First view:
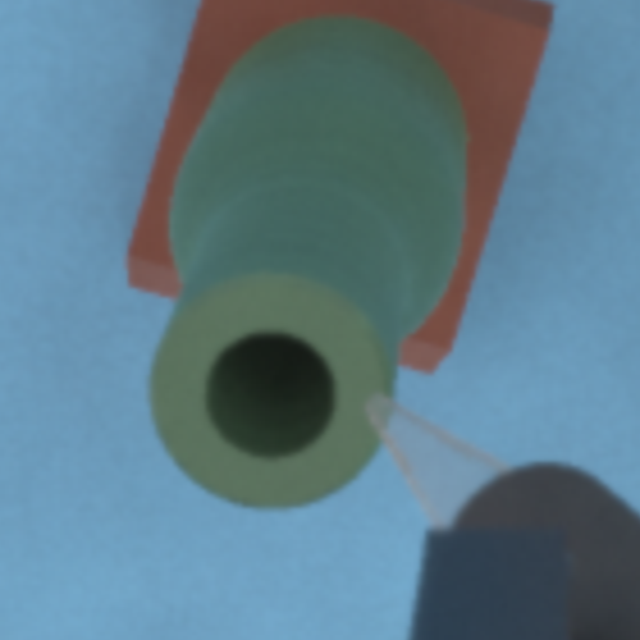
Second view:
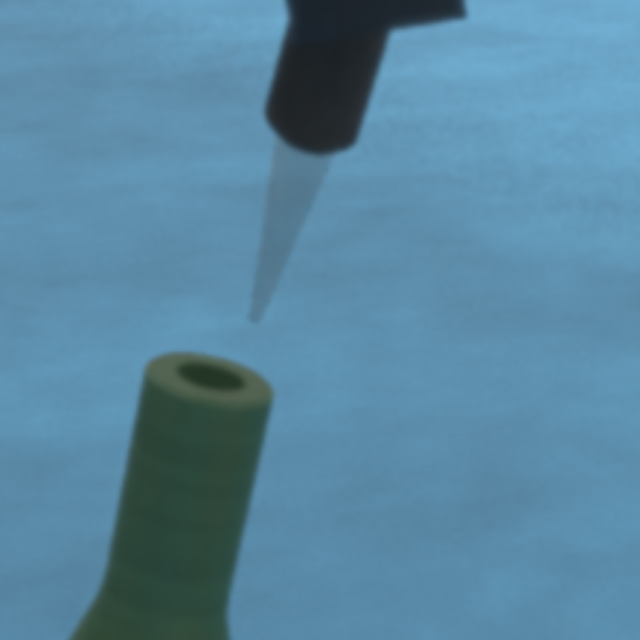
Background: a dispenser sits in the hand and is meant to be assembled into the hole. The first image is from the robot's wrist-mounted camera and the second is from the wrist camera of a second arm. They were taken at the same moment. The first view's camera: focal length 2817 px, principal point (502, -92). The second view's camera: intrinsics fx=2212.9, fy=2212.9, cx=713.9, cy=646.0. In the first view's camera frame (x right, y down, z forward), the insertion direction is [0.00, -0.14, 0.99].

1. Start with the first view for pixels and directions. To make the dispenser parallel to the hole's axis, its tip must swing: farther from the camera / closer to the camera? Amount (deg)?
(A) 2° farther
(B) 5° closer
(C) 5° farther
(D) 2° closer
B
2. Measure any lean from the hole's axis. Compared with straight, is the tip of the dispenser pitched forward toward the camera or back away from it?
The tip is pitched back away from the camera.
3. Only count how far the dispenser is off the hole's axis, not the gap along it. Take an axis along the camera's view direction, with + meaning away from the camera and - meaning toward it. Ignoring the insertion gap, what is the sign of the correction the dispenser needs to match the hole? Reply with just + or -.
+
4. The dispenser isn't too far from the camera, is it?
No, it isn't.
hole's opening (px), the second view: (210, 376)
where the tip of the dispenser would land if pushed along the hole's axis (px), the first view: (383, 352)
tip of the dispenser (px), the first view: (376, 405)
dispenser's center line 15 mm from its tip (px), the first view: (488, 515)
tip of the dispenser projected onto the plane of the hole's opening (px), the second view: (236, 403)
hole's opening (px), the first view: (270, 394)
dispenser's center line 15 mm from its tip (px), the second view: (295, 177)
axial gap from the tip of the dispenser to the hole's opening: 8 mm
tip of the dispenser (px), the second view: (254, 319)
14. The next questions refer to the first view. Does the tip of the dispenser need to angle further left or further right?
Further right
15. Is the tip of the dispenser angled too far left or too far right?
Too far left
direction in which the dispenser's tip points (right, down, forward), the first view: [-0.33, -0.11, 0.94]
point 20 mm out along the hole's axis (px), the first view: (228, 553)
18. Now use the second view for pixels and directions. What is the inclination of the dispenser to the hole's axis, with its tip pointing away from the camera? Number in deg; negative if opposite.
19
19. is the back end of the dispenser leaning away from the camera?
no
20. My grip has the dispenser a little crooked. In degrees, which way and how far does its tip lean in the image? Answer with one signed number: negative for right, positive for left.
3°
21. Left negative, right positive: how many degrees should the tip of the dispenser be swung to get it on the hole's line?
3°
